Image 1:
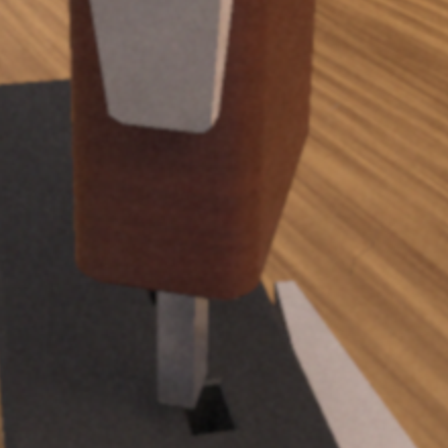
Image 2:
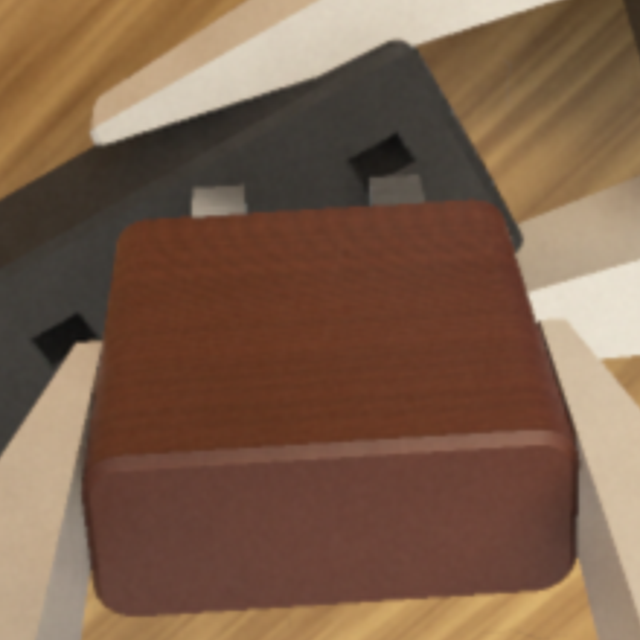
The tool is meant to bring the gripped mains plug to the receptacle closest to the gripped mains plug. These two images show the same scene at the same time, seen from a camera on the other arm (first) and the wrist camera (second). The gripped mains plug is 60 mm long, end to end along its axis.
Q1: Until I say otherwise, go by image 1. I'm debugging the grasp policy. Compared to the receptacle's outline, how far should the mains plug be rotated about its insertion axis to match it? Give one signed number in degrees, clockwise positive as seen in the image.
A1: -26°

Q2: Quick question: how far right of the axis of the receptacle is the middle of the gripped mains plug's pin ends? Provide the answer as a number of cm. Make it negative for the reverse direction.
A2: 0.24

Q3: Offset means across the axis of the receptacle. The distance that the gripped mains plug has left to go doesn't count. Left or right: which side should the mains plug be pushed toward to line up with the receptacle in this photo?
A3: left

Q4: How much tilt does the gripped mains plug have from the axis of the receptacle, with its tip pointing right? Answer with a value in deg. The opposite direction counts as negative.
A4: 1

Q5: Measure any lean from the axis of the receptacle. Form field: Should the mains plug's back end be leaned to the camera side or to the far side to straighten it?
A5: The back end should be leaned 5° to the camera side.

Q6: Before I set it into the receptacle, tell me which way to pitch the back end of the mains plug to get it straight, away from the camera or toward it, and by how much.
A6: Toward the camera by 5°

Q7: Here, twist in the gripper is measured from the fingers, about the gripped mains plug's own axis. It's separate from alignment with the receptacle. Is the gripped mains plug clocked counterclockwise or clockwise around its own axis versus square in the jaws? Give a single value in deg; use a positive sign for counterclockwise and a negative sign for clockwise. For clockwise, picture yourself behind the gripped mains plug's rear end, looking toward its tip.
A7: 0
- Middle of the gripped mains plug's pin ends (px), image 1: (204, 333)
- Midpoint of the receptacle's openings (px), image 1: (184, 339)
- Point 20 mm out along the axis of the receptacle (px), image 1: (188, 198)
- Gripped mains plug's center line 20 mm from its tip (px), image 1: (207, 182)
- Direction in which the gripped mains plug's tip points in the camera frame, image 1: [0.01, 0.95, 0.31]
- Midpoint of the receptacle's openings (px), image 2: (307, 204)
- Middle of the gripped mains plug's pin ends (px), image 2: (306, 193)
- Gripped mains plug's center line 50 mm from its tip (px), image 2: (327, 457)
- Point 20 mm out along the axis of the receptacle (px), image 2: (329, 287)
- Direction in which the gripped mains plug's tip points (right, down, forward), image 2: [-0.04, -0.39, 0.92]
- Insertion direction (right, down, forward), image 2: [-0.12, -0.35, 0.93]
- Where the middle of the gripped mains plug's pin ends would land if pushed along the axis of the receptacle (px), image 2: (305, 188)
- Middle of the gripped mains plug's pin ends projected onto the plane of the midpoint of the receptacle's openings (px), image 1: (204, 343)
